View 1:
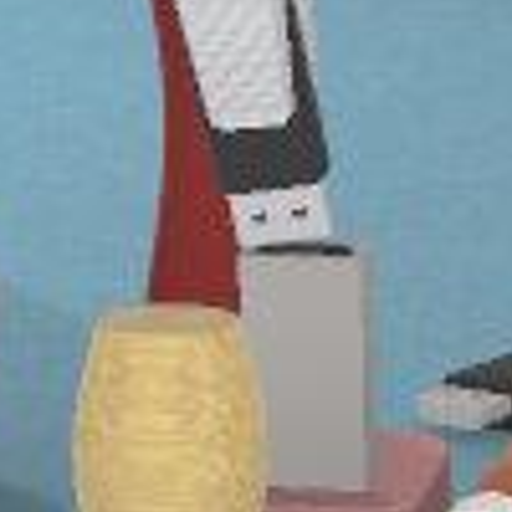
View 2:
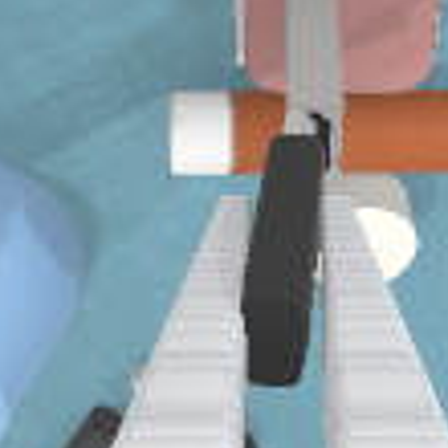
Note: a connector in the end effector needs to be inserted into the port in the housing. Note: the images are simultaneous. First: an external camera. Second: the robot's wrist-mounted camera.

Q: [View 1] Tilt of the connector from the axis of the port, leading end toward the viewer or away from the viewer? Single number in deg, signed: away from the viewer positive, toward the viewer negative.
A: 3.1

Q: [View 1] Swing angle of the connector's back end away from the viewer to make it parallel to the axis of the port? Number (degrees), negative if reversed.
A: 3.1

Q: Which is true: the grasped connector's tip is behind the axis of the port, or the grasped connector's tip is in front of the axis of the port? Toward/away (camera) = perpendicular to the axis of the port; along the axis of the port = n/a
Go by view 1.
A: In front

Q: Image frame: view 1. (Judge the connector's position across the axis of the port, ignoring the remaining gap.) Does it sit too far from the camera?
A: No.

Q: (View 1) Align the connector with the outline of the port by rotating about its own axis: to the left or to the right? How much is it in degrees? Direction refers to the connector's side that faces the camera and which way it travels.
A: 0.0 degrees

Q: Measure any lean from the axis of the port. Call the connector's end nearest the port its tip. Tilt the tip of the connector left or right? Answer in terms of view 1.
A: Left

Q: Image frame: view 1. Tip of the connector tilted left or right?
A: Right
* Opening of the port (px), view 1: (305, 248)
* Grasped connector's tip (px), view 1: (289, 236)
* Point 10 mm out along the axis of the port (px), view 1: (304, 184)
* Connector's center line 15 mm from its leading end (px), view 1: (267, 142)
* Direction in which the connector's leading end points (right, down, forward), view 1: [0.17, 0.91, 0.38]
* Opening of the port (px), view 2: (314, 146)
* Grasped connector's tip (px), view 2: (300, 147)
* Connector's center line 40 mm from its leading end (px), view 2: (278, 299)
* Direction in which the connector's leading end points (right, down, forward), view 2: [0.09, -0.58, 0.81]
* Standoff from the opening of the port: 2.5 mm
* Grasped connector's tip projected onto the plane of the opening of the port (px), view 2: (300, 137)
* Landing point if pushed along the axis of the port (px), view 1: (289, 252)

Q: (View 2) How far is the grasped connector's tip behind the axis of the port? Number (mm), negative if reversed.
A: -2.0

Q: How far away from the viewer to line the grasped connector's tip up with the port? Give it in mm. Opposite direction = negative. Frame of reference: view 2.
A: 2.0
